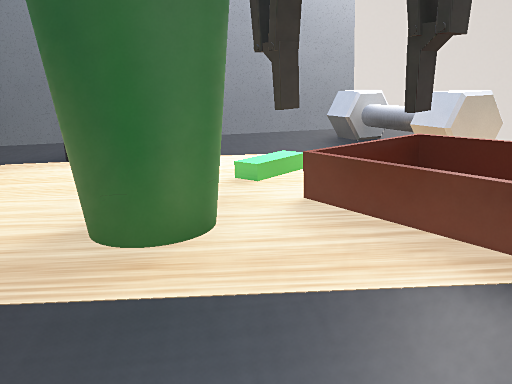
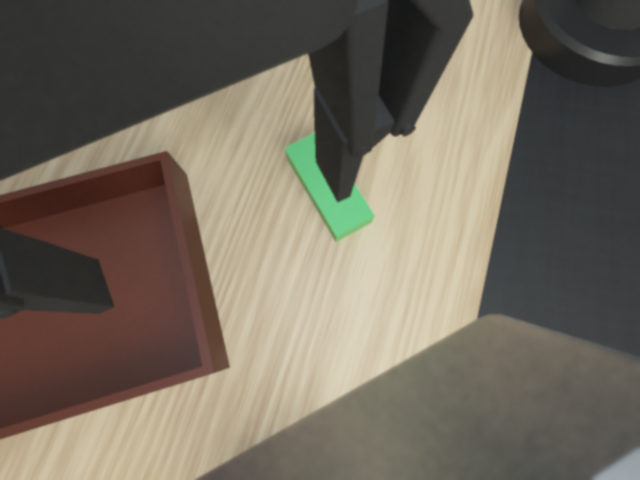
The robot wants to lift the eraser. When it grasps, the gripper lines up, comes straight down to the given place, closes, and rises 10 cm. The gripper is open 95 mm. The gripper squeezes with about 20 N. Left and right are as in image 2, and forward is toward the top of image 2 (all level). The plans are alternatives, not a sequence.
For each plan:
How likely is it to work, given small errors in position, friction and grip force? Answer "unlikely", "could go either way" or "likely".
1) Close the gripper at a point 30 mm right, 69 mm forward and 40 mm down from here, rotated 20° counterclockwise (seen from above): unlikely
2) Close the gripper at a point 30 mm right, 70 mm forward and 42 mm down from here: could go either way
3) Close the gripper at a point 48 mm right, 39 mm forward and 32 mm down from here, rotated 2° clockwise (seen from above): unlikely
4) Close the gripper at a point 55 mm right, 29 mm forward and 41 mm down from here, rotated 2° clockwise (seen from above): likely
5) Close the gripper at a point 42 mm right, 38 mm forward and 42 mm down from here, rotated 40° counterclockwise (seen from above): likely
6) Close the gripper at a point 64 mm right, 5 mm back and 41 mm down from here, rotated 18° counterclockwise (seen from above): unlikely
